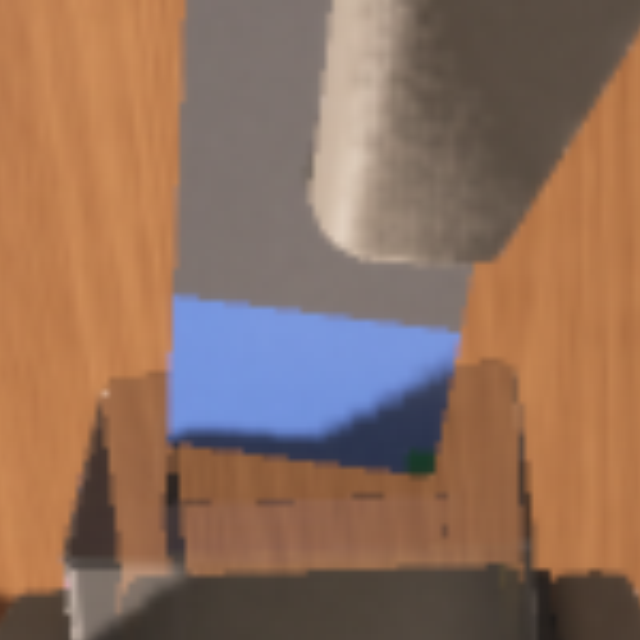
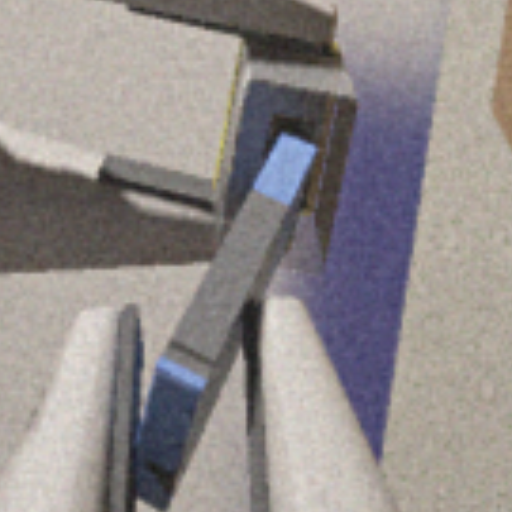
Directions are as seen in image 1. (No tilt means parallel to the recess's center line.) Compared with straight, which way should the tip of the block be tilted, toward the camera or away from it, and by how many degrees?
Toward the camera, 19°
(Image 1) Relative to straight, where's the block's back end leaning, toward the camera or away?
It's leaning toward the camera.
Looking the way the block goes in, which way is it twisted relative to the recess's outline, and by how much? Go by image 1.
Clockwise, 4°
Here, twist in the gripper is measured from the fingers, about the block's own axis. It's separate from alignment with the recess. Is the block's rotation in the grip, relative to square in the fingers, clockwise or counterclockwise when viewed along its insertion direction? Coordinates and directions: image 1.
Clockwise
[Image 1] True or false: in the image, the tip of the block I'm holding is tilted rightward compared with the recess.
False
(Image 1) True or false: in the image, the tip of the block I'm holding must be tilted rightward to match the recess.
True
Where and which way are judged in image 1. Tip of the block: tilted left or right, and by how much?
Left by 6°
